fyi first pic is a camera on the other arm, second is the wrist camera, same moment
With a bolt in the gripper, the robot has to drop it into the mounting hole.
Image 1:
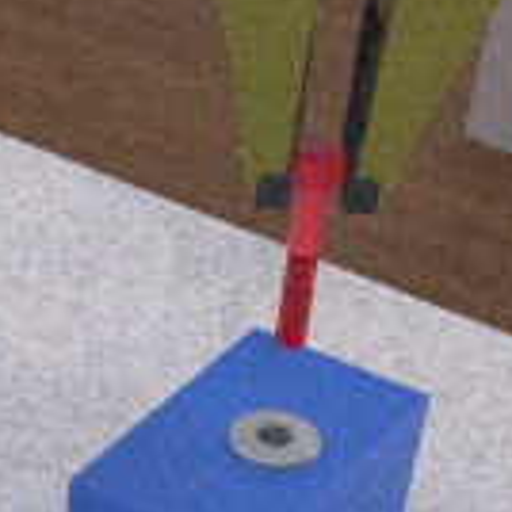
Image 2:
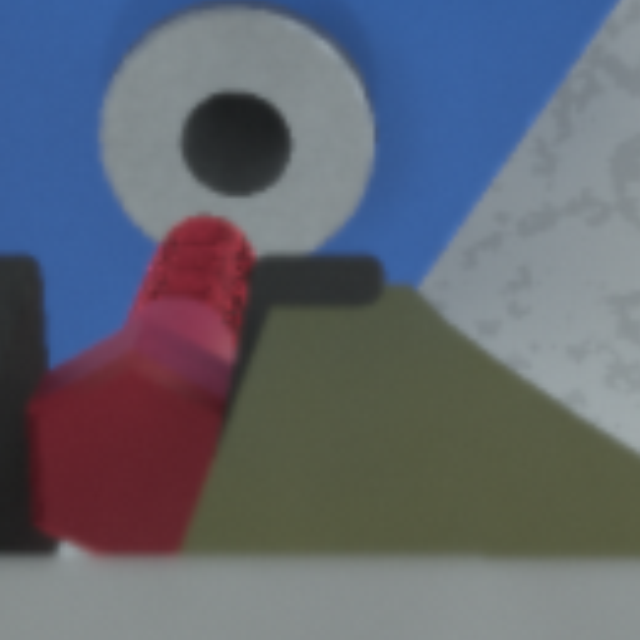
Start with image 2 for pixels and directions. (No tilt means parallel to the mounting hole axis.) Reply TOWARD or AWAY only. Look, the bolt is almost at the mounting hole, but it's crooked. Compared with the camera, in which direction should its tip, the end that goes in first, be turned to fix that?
TOWARD
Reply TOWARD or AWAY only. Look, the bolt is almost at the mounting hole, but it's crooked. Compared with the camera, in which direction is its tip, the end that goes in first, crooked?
AWAY
